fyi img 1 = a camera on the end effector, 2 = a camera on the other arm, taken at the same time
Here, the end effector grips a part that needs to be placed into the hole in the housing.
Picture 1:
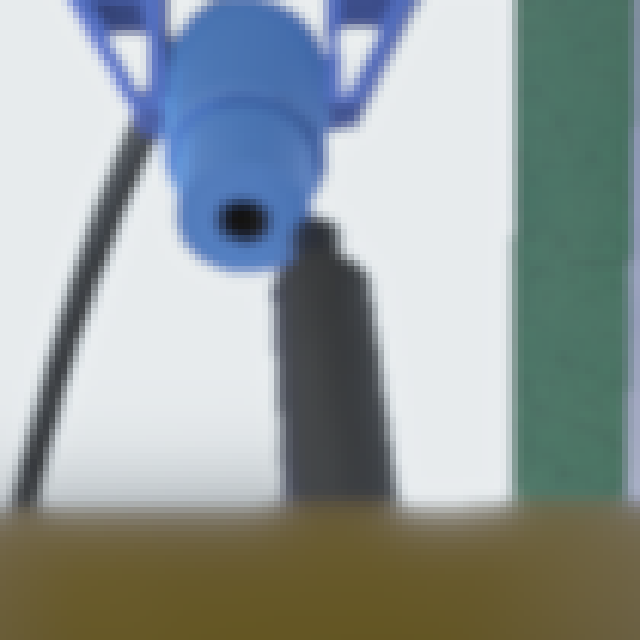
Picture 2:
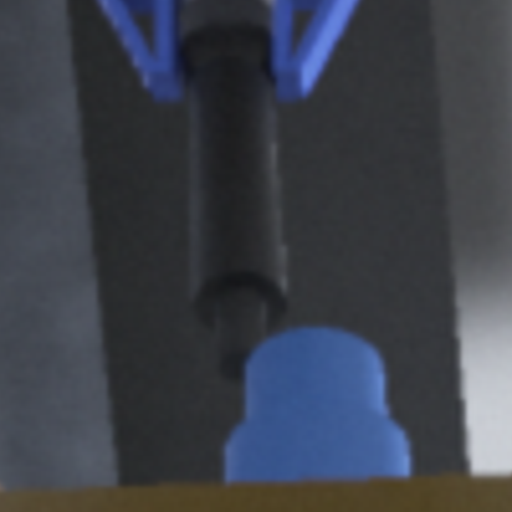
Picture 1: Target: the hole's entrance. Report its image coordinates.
(243, 221)
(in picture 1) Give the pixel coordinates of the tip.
(316, 235)
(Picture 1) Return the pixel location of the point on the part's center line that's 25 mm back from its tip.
(337, 453)
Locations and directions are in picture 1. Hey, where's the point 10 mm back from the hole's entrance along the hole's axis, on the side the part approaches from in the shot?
(241, 300)
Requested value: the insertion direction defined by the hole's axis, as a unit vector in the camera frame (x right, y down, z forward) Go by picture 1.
[-0.04, -0.77, 0.64]
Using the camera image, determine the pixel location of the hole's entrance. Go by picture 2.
(313, 375)
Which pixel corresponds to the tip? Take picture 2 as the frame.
(243, 366)
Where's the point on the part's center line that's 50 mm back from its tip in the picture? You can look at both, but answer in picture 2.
(227, 19)
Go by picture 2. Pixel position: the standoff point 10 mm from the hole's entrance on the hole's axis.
(310, 289)
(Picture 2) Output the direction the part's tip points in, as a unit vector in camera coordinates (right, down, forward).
[0.08, 0.82, -0.56]
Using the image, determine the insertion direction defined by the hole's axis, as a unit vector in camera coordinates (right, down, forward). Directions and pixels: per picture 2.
[0.04, 0.82, -0.57]
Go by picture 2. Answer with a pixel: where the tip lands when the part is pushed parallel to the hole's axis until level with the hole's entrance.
(242, 381)
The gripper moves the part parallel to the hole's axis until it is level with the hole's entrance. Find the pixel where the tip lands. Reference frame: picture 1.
(316, 223)
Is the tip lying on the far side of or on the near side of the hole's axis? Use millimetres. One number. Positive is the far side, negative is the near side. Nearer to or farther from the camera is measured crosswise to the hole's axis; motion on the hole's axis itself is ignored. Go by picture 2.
0.7
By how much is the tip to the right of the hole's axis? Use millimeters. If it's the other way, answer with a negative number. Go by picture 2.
-6.0
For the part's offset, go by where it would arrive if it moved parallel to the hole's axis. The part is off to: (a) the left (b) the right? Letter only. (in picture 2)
a
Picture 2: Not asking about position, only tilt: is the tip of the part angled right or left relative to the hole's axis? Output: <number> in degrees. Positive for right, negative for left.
2
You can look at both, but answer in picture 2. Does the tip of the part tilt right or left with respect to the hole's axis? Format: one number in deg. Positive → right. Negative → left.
2
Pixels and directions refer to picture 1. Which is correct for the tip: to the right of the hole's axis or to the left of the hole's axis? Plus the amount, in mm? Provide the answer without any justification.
Right, 6.0 mm
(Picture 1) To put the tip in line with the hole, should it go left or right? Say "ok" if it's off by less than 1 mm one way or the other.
Left
